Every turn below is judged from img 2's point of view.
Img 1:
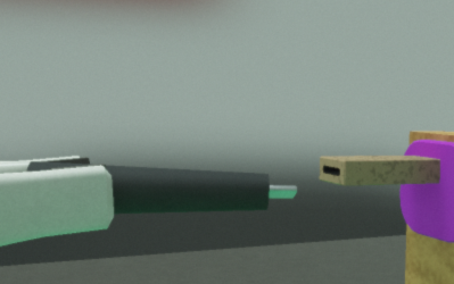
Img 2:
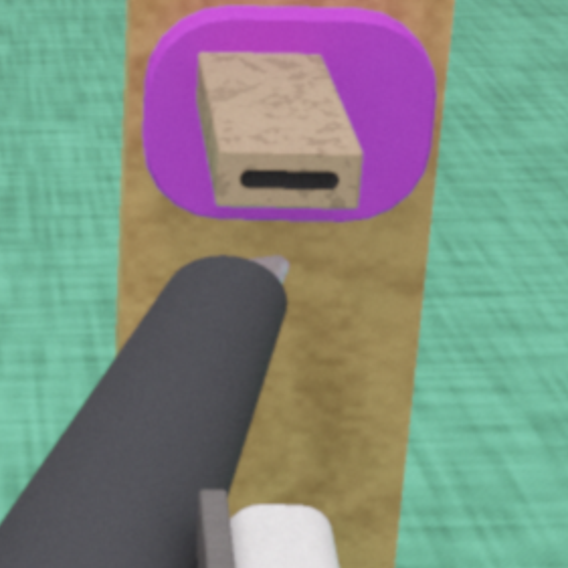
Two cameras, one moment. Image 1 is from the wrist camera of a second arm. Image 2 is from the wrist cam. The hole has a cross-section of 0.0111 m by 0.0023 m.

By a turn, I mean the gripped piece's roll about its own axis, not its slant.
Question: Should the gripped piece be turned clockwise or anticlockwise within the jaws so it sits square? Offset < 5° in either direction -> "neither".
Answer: Clockwise

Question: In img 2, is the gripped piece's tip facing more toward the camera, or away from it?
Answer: Away

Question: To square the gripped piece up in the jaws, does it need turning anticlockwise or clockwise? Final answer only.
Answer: Clockwise
